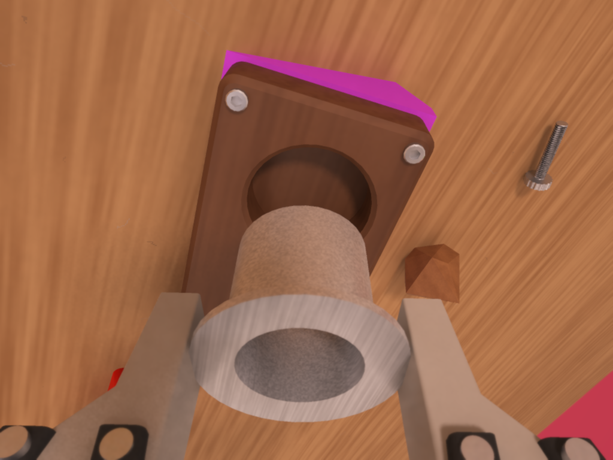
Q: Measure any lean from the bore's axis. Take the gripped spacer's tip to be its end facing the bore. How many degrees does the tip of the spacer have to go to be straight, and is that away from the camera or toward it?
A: 5°, away from the camera
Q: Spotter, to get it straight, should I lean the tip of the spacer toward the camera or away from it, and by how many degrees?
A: Away from the camera, 5°
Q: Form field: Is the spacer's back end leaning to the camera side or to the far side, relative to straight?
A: The back end leans 5° to the far side.
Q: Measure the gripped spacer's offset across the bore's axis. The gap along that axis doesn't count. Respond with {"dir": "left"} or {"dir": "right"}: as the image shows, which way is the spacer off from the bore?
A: {"dir": "left"}
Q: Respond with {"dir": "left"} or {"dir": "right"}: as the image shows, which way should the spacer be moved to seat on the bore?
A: {"dir": "right"}
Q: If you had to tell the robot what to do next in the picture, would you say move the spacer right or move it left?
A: I'd say move it right.
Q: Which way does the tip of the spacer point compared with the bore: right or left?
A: Left
